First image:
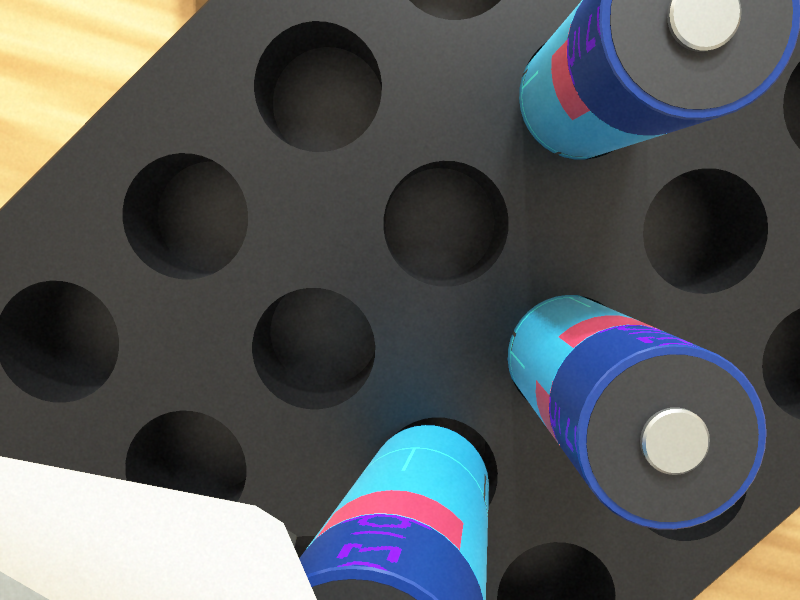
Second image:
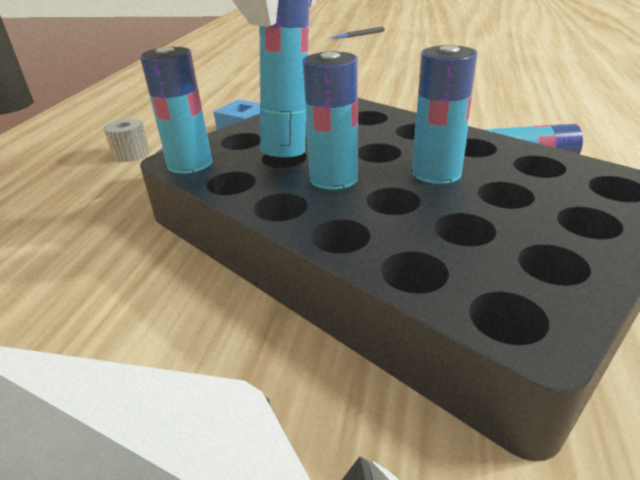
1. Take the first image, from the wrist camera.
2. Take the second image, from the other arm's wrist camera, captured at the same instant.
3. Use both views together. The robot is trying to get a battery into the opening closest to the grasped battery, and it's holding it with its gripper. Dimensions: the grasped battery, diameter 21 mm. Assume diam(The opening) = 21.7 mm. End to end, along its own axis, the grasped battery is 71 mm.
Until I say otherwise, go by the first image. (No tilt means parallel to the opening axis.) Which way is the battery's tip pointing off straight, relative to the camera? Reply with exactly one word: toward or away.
away
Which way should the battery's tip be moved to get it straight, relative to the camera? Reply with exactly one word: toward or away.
toward
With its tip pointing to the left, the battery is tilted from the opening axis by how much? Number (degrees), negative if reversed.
-6
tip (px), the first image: (428, 484)
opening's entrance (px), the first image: (437, 476)
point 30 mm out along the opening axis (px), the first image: (448, 549)
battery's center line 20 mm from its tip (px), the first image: (417, 518)
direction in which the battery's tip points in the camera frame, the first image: [0.12, -0.01, 0.99]
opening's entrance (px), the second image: (284, 157)
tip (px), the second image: (282, 150)
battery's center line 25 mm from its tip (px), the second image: (283, 96)
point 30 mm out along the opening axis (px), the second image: (278, 95)
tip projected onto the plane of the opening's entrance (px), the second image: (283, 156)
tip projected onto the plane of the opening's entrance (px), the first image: (428, 478)
